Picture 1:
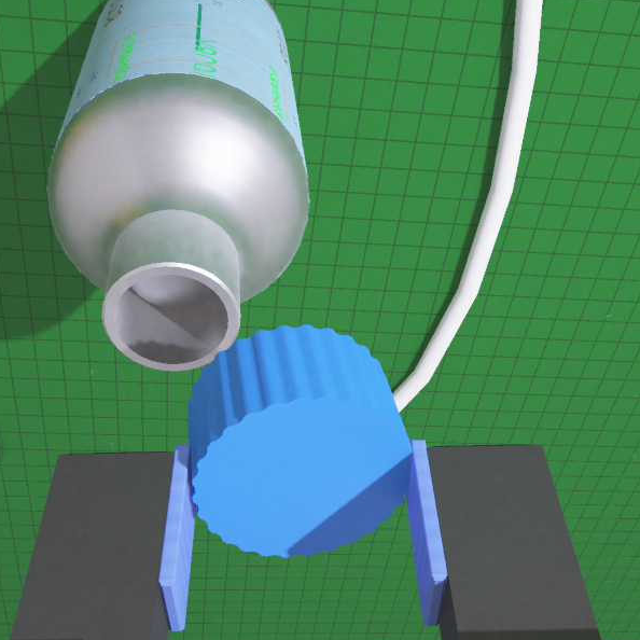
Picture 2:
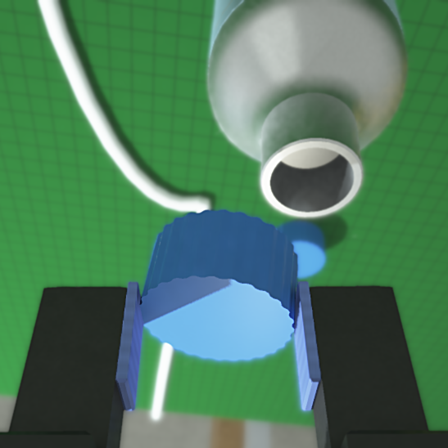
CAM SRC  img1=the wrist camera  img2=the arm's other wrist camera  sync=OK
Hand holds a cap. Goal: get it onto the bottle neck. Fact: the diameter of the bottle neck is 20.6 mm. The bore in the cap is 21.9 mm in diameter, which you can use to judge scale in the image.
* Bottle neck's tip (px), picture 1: (171, 321)
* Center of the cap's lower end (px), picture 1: (289, 407)
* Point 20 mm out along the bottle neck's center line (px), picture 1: (164, 414)
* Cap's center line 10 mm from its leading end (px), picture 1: (300, 461)
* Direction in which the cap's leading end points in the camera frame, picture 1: [-0.15, -0.59, 0.79]
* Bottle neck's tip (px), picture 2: (311, 182)
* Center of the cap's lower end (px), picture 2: (225, 260)
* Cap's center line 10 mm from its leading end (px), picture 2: (218, 305)
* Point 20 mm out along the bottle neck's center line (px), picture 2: (316, 256)
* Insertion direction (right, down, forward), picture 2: [0.05, -0.81, 0.58]
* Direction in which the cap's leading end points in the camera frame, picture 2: [0.13, -0.83, 0.54]
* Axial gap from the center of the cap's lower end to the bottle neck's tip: 21 mm
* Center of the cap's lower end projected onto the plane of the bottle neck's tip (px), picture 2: (230, 182)
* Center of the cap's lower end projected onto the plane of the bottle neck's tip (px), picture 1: (280, 310)
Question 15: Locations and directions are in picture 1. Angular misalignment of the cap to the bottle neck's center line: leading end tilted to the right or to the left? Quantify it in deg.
Left, 4 degrees
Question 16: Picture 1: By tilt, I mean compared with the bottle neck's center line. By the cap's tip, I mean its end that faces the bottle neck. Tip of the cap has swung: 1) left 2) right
1
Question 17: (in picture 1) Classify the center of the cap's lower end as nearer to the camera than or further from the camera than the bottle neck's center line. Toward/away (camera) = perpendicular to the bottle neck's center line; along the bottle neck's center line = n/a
Nearer
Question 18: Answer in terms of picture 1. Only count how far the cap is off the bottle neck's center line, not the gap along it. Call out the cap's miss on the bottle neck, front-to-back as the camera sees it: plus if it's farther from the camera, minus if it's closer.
-2 mm
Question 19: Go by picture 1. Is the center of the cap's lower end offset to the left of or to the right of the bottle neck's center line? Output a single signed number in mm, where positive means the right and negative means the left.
16
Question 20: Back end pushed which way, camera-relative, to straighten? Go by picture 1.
Away from the camera.
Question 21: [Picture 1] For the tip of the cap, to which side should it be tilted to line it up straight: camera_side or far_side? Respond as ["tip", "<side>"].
["tip", "camera_side"]
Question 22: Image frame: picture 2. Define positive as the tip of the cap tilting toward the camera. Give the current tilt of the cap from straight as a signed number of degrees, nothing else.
2
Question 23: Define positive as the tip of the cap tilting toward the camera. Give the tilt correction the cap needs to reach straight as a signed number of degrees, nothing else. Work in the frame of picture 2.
-2
